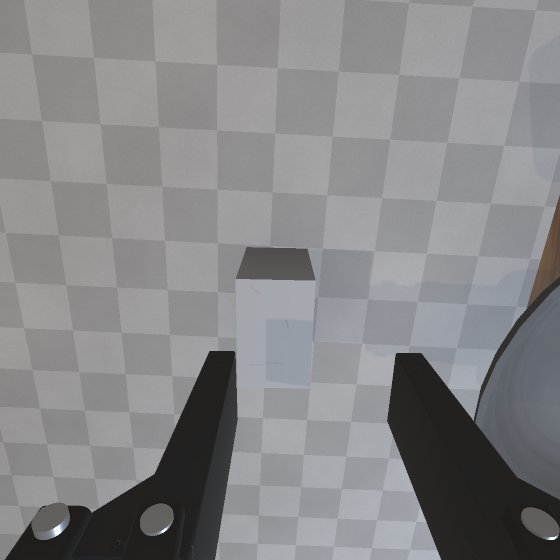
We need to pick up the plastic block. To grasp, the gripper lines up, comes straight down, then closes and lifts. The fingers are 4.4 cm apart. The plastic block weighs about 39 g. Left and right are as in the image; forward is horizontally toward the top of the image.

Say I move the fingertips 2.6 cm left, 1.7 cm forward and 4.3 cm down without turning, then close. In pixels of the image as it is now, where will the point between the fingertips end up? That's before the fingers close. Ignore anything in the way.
(238, 280)

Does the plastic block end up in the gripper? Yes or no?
No
